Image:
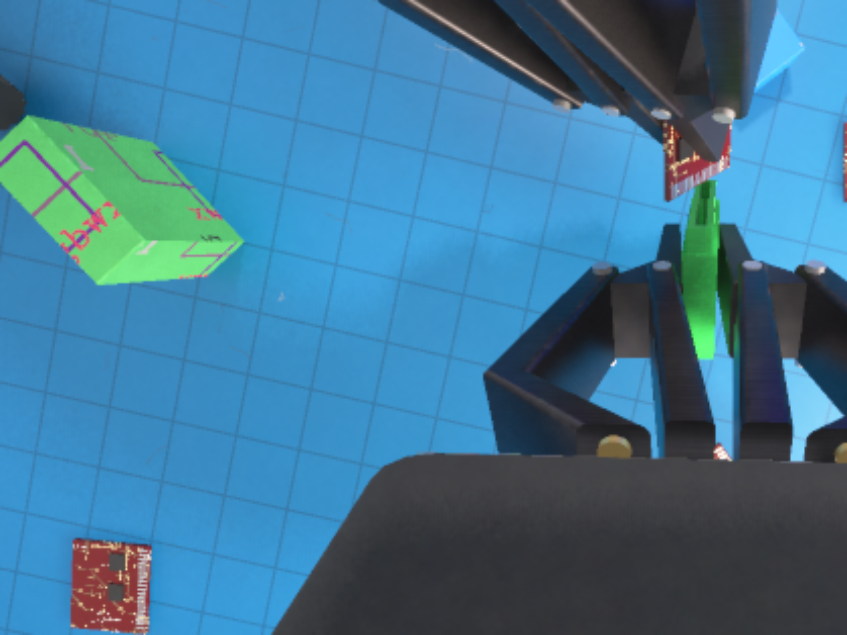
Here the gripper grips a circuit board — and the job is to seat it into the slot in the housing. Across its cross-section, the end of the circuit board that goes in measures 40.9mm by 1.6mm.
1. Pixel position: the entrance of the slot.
(703, 200)
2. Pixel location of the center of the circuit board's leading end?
(699, 182)
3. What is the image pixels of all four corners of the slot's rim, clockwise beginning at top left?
(701, 181), (710, 181), (706, 225), (694, 225)
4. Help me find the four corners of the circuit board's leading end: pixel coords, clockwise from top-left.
(664, 201), (724, 166), (729, 167), (669, 202)
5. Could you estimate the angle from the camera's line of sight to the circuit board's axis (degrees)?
74
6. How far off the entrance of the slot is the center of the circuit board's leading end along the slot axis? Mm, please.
5 mm
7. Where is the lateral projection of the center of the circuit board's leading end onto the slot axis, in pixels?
(703, 186)
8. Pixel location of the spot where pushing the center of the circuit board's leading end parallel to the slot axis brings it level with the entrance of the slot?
(699, 197)
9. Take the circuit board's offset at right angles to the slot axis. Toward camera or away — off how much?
4 mm away from the camera.
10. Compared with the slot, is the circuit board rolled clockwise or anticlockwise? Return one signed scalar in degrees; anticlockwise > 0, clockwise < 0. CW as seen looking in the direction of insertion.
-23
